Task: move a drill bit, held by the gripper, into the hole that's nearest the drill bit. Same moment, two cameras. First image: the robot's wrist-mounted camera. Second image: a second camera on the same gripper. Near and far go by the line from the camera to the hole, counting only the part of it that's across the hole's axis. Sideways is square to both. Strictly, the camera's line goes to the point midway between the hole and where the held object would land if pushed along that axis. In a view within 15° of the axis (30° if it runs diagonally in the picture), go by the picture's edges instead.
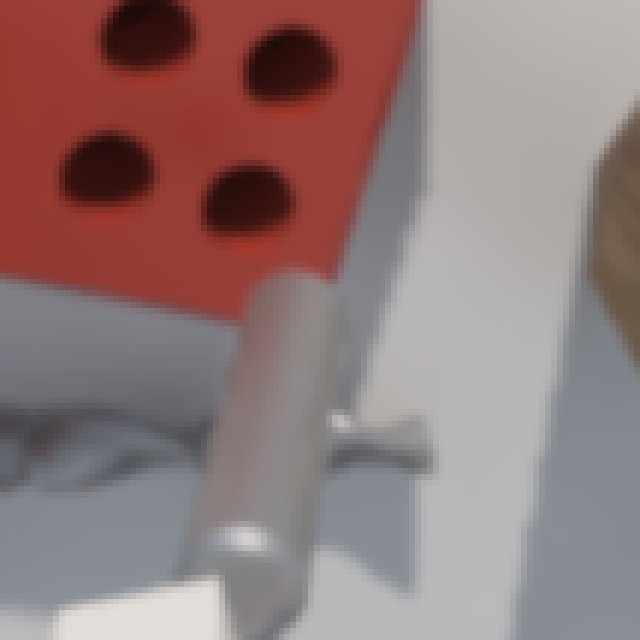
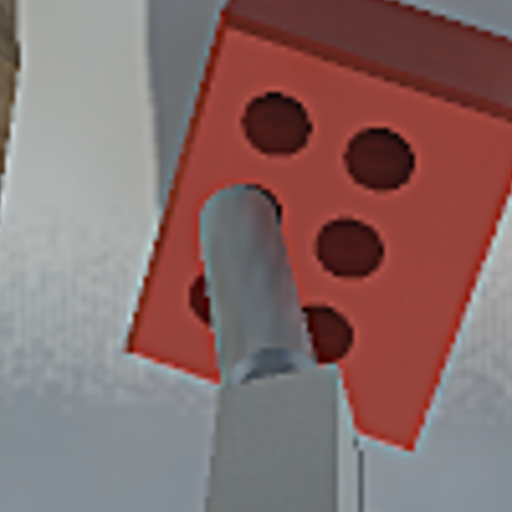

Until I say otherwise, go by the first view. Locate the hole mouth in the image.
(248, 208)
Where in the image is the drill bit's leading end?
(298, 312)
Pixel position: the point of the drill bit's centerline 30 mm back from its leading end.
(254, 524)
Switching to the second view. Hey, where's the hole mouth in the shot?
(276, 124)
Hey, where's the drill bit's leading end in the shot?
(237, 218)
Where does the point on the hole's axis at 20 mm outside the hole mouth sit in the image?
(244, 201)
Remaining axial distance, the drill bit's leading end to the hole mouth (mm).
24.1 mm
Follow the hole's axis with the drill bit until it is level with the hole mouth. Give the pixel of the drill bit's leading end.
(276, 124)
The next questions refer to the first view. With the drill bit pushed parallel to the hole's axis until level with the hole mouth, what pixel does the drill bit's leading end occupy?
(248, 209)
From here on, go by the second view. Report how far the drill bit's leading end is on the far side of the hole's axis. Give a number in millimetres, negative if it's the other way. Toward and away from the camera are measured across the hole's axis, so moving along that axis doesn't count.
-0.1
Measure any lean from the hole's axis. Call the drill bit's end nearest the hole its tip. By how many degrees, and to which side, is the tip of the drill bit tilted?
15° to the left
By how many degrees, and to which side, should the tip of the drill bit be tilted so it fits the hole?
15° to the right
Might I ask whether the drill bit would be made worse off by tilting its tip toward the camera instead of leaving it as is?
No
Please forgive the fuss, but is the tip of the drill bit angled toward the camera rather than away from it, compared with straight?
No
